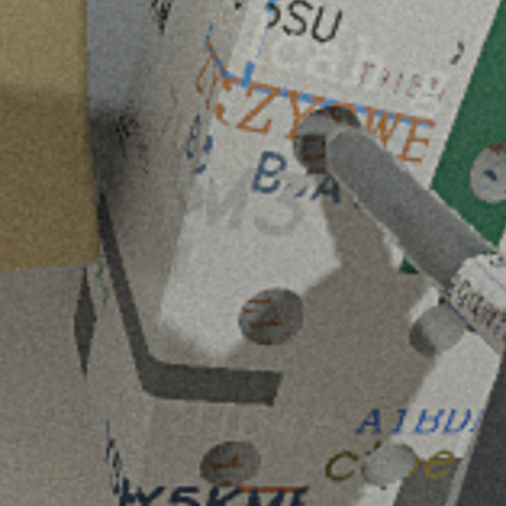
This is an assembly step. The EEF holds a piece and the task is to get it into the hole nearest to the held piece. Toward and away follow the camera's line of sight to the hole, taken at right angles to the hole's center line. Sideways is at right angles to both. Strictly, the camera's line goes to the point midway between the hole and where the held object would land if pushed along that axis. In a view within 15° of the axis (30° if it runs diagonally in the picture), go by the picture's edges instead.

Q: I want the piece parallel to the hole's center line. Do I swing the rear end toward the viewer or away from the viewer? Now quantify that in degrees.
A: 0.3° away
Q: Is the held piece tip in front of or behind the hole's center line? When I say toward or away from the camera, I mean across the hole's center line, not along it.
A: In front
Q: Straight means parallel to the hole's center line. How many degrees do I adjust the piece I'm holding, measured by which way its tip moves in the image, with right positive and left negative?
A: 3.3°
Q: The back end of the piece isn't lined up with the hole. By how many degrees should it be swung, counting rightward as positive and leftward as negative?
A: -3.3°
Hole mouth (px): [329, 141]
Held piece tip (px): [332, 134]
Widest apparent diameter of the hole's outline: 74 px
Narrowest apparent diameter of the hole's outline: 64 px
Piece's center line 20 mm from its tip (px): [389, 193]
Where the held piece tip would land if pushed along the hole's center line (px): [326, 125]
